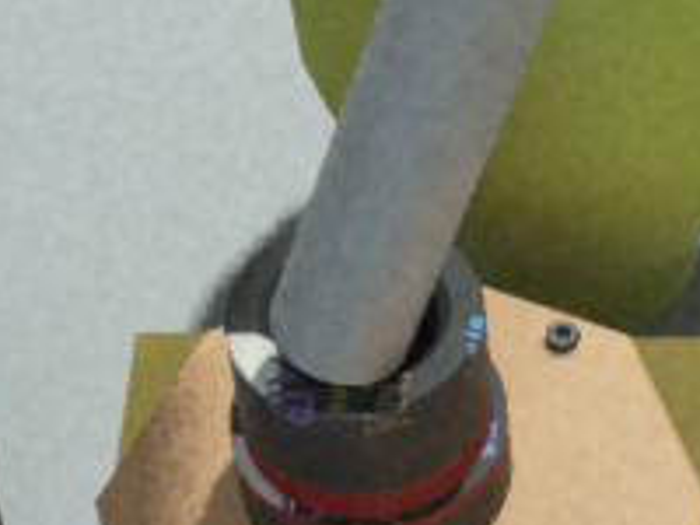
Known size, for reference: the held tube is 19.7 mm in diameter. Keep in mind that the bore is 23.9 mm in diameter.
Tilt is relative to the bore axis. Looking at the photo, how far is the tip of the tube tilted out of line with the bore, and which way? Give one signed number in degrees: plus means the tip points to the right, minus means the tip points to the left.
-19°
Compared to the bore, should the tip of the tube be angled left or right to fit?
Right.
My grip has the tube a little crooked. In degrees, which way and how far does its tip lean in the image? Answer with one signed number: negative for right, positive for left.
19°
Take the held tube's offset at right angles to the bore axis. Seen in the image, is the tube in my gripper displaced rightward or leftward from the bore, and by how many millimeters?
Leftward, 2.4 mm
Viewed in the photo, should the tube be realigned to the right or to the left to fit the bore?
Right
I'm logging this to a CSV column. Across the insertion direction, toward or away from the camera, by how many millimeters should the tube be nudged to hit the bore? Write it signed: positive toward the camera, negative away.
-7.3
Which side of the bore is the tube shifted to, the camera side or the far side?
The camera side, 7.3 mm.
